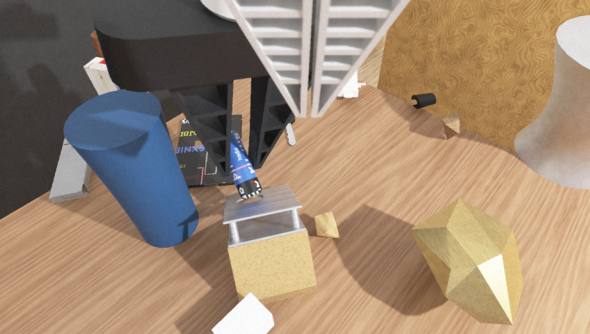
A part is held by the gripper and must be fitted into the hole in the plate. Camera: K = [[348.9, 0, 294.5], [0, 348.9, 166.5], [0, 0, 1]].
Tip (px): (252, 196)
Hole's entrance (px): (249, 198)
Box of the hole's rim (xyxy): [237, 195, 262, 203]
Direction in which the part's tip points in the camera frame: [0.40, 0.91, -0.07]
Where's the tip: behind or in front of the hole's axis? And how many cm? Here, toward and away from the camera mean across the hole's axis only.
Can't tell exactly from this view: probably between 0.90 cm in front and 0.50 cm behind. A closer look or another angle would help.
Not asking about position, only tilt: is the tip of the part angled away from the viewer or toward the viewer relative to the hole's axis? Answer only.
Toward
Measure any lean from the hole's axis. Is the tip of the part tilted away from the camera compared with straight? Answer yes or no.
no
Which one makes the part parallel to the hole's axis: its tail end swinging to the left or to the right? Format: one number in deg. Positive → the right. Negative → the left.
12
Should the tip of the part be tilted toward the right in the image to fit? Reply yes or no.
no
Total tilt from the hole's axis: 20°
